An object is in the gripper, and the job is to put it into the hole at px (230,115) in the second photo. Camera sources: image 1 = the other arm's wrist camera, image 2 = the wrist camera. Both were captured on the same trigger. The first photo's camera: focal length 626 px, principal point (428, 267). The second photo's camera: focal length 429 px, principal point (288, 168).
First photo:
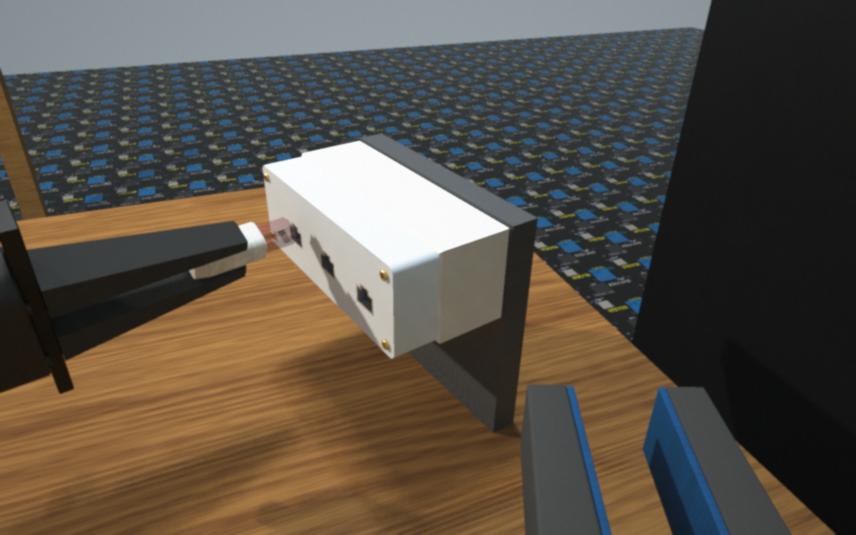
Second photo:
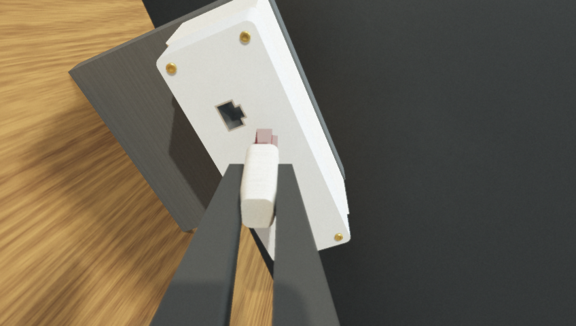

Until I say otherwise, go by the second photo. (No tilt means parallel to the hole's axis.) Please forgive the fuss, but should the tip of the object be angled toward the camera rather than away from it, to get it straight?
No

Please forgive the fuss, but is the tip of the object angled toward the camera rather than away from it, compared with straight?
Yes

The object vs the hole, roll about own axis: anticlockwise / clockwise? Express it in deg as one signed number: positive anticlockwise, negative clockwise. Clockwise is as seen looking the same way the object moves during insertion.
-23

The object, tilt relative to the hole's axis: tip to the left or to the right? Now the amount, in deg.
Left, 1°

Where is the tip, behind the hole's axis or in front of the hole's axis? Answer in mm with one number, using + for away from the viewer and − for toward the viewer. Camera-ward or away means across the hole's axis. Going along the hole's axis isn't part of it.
4

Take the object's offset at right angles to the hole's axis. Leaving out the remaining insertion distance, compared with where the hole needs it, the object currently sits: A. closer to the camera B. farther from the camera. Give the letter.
B

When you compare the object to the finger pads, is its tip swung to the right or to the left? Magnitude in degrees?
Right, 1°
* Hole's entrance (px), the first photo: (295, 236)
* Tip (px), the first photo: (289, 230)
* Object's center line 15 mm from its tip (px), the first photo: (259, 239)
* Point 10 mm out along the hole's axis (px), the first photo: (276, 241)
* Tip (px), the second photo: (265, 139)
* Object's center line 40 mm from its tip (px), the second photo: (258, 199)
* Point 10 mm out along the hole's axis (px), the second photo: (227, 126)
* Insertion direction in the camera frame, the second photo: [0.02, -0.54, 0.84]
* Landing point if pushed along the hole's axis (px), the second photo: (266, 131)
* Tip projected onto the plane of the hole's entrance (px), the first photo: (305, 225)

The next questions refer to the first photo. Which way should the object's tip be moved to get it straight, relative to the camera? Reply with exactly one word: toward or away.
toward

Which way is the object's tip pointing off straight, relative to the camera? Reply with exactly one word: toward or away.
away
